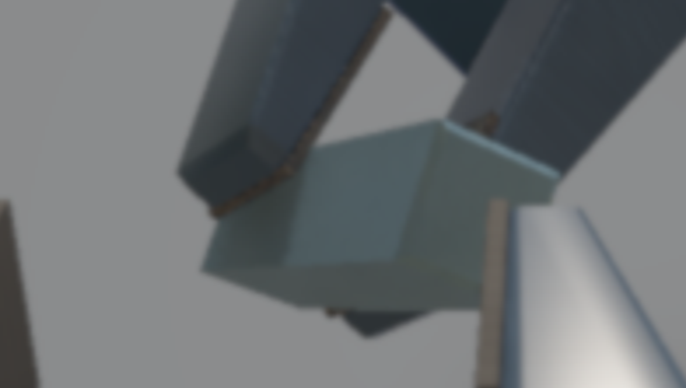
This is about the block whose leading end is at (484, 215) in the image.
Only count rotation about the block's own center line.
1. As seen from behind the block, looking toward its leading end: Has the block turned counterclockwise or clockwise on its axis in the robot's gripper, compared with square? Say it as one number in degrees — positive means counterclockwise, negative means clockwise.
-19.0
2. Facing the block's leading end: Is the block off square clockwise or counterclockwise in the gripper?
Counterclockwise
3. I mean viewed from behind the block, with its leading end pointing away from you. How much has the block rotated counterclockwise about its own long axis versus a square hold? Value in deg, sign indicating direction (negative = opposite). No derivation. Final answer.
-19.0
